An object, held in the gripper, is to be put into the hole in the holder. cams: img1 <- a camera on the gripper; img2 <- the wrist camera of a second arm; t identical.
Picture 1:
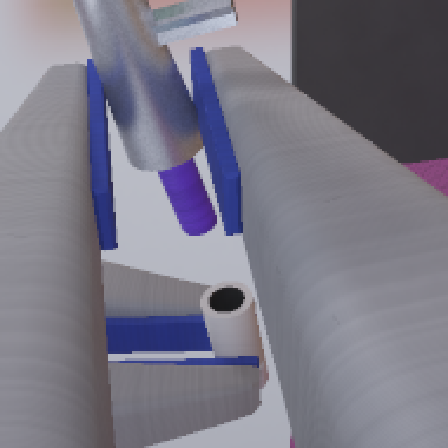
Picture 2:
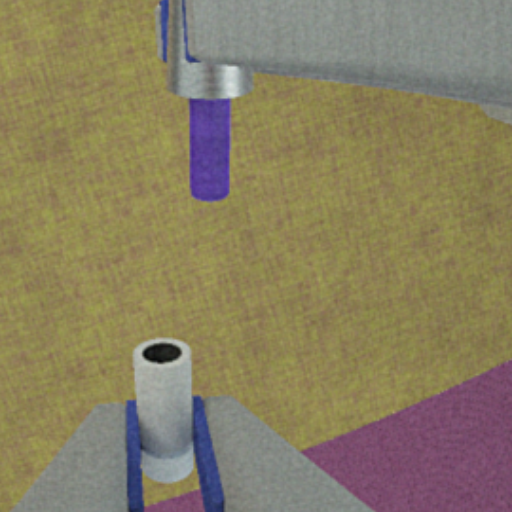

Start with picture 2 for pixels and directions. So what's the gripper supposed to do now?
Swing the object's tail end 7° away from the viewer, pivoting on its leading end. Shift the object 8 mm to the left. Then slide it straight in.
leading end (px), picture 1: (199, 223)
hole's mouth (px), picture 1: (226, 299)
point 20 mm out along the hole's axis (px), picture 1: (206, 214)
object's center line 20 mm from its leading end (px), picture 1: (155, 117)
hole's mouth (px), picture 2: (162, 352)
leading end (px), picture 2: (209, 193)
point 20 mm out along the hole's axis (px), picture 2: (156, 230)
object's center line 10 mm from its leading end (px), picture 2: (209, 124)
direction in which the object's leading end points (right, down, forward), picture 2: [0.02, 0.88, 0.47]
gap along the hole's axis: 25 mm
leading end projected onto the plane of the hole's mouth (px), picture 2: (211, 349)
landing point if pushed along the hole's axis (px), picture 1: (226, 332)
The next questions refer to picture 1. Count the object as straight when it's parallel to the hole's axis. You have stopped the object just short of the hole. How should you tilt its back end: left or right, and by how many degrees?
Right, 7°
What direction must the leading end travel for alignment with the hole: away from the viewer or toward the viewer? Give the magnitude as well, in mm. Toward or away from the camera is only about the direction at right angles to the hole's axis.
7 mm away
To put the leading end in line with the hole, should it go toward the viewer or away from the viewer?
away
